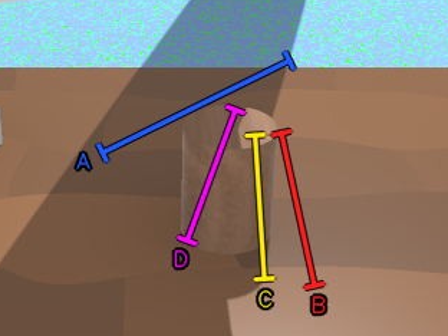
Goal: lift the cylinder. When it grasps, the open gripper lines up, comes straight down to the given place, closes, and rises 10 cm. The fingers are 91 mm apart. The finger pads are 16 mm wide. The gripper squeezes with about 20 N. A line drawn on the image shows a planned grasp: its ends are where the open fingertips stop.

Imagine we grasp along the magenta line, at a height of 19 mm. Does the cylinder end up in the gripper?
Yes.
